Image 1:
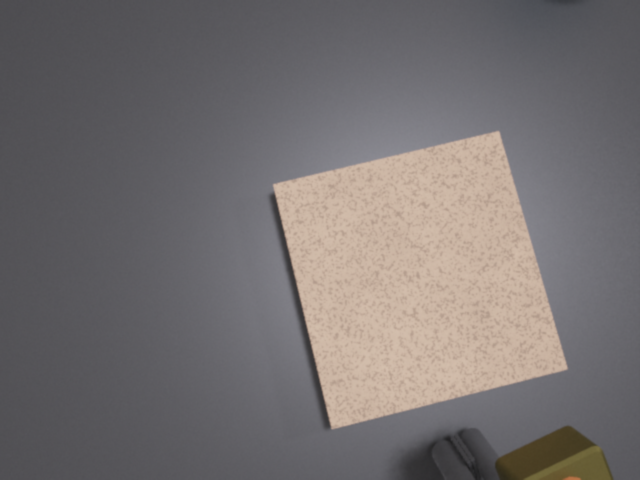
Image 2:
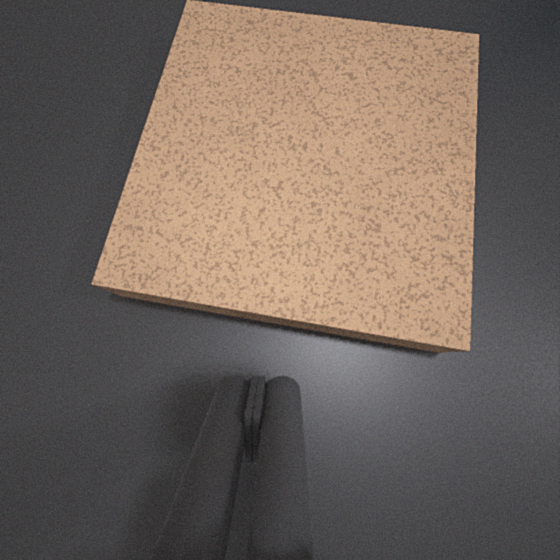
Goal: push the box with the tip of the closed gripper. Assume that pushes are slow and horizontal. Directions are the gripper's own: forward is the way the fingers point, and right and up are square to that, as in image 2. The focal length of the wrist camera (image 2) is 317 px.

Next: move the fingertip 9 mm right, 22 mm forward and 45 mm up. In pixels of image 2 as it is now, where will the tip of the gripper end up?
(283, 270)

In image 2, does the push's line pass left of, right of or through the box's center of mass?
Through it

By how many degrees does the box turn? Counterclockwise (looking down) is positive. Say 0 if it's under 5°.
0
